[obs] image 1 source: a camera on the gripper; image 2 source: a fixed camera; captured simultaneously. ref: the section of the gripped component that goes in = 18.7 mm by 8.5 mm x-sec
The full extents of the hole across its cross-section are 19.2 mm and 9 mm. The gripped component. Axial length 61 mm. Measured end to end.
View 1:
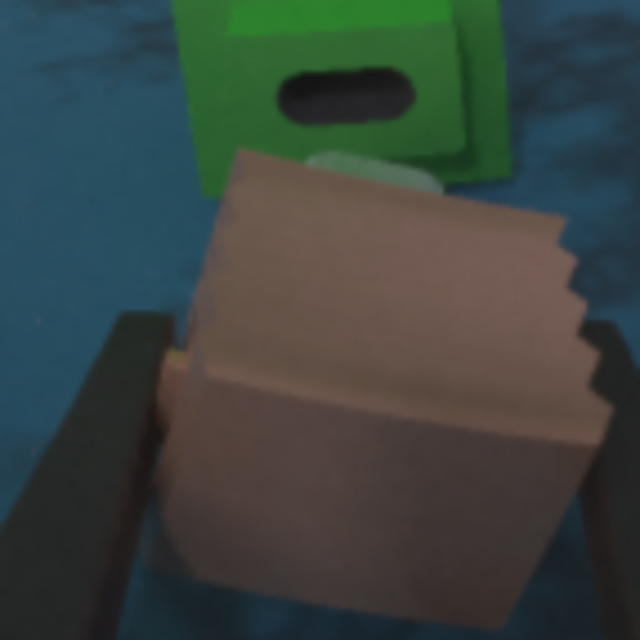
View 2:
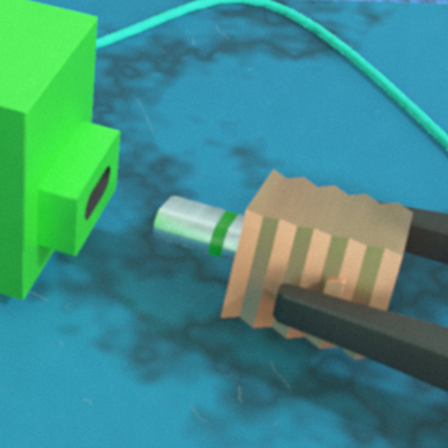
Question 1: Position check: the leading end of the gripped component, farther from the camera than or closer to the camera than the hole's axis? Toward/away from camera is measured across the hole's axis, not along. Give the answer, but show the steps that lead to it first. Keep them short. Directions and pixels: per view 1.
View 1: tip at (370, 186), hole at (345, 97)
View 2: tip at (162, 216), hole at (97, 192)
Let g be the gap along the axis, d the offset away from view 1's camera, and s the offset to the right in view 1
s ≈ 3.7 mm
In view 1 it looks 11.6 mm out along the axis: 0.47 g + 0.88 d - 0.02 s = 11.6
In view 2 it looks 18.3 mm out along the axis: 0.97 g + 0.14 d + 0.2 s = 18.3
Solving: g = 17.5 mm, d = 3.9 mm
=> farther
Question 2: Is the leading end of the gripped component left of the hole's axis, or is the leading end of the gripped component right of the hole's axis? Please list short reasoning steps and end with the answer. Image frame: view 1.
Tip at (370, 186), hole at (345, 97)
Gap along the axis ≈ 17.5 mm
Pushed straight in, it lands at (371, 122)
Its miss has a component of 27.0 px right
Scale that way ≈ 7.32 px/mm
Offset = 27.0 / 7.32 = 3.7 mm
=> right
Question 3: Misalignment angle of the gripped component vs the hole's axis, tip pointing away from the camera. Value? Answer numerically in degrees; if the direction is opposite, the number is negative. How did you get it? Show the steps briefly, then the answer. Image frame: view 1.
If it were straight, the gripped component would be seen about 32° from end-on
It's seen about 32° from end-on
Its tail end leans 32 - 32 = 0°
=> 0
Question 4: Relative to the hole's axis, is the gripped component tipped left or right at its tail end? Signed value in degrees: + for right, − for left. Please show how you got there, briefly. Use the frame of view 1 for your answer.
Tip at (370, 186)
50 mm back along its center line: (365, 444)
If it were straight, that would be at (365, 444)
The difference has a component of 0.0 px right
At about 10.83 px/mm, that's 0.0 / 10.83 = 0.0 mm
Its tail end leans asin(0.0 / 50) = 0° that way
=> 0
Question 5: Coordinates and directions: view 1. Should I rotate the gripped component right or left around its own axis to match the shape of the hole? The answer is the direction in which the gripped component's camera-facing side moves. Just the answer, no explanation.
left
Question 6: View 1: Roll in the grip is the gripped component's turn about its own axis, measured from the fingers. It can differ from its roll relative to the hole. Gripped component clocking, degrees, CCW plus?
-14°
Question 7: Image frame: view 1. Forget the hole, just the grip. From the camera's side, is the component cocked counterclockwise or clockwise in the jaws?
clockwise
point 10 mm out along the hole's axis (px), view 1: (343, 131)
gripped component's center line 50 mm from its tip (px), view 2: (351, 270)
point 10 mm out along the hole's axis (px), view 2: (133, 202)
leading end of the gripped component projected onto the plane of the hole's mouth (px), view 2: (101, 198)
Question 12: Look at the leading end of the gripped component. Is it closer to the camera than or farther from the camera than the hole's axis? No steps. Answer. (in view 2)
farther
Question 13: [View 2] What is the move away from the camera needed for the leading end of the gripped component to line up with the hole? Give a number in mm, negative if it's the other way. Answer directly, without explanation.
-5.3
